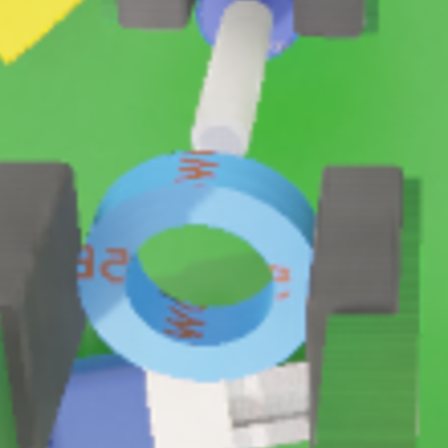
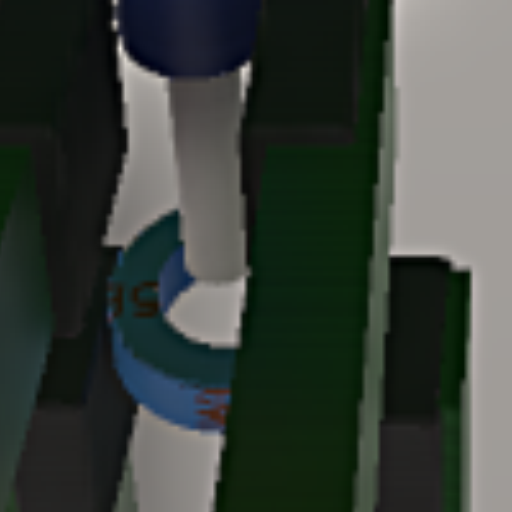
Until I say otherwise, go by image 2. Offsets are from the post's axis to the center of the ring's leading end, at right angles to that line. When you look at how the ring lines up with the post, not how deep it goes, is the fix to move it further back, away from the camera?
No

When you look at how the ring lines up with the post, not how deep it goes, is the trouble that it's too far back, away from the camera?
Yes

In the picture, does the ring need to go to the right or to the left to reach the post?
It needs to go to the left.

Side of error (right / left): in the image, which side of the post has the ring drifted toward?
Right
